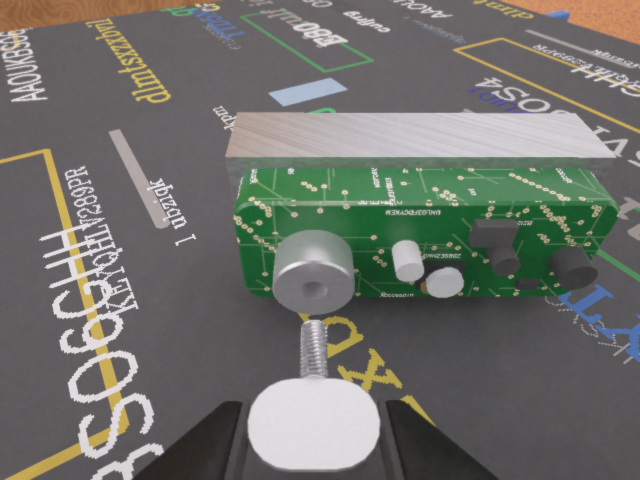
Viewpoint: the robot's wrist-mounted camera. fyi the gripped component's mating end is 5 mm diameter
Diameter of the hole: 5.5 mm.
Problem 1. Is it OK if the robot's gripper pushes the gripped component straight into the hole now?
Yes. It's lined up and straight, so slide it straight in.
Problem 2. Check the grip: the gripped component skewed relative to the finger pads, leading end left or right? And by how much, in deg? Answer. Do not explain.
0°
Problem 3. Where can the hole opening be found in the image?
[313, 290]
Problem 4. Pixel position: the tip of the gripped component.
[313, 327]
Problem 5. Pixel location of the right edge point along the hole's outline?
[327, 290]
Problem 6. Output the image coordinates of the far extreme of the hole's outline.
[313, 299]
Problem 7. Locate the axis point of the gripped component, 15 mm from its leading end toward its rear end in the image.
[313, 403]
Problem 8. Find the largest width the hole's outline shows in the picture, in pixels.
27
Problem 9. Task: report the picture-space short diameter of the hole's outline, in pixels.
17
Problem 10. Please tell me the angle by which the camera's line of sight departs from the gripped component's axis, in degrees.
54
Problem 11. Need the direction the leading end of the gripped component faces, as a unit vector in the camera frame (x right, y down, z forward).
[-0.01, -0.68, 0.73]
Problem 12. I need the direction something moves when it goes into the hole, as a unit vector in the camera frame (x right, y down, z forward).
[-0.01, -0.68, 0.73]
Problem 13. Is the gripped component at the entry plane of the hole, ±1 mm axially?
No
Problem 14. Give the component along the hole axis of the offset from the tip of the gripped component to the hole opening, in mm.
9
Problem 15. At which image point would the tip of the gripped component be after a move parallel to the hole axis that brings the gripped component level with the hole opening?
[313, 290]
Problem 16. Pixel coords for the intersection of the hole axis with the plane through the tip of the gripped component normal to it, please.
[313, 327]
